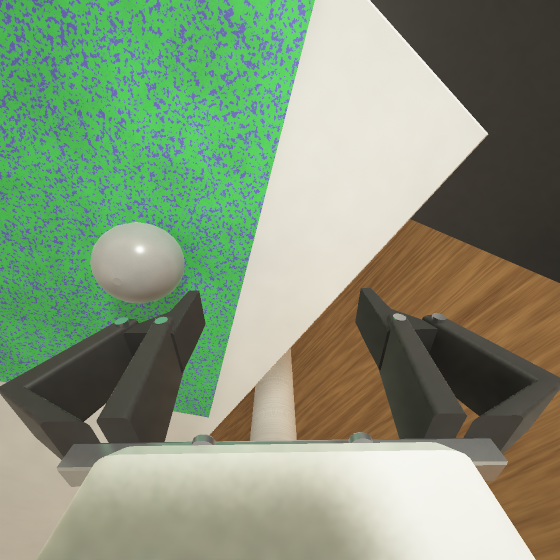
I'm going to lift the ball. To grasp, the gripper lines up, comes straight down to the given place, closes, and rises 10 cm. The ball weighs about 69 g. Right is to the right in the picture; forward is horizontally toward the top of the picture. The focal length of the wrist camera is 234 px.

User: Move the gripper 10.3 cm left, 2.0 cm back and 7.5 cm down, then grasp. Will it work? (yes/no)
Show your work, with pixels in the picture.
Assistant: Open fingertips: (108, 278) and (203, 277)
Their height above the table: 1.9 cm
Way in: clear.
The fingers overlap it by 4.1 cm from their tips.
Width at the pads: 5.8 cm
Once gripped, the pads press on it about 10° from head-on.
Weight: about 69 g
Center of mass: (141, 263), 1.8 cm horizontally from the middle of where it's gripped
The pads can hold that.
Answer: yes

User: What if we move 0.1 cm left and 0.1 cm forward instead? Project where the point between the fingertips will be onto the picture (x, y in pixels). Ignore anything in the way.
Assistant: (278, 304)

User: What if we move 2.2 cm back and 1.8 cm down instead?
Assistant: (280, 320)
